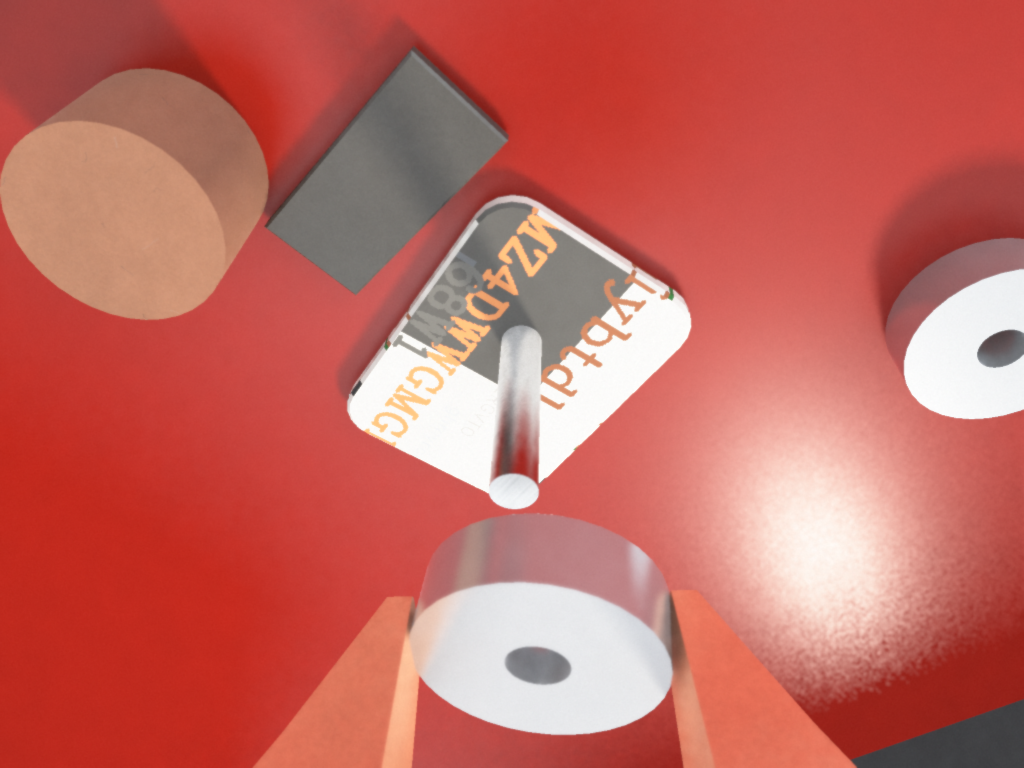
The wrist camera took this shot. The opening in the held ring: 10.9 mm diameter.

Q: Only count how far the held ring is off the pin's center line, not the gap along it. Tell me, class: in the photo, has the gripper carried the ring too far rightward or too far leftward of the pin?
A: It has carried it too far rightward.
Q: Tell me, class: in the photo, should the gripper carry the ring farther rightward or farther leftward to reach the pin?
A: It should carry it farther leftward.
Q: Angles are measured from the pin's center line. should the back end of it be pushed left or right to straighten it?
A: right
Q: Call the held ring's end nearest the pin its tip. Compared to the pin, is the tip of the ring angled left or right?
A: Right.
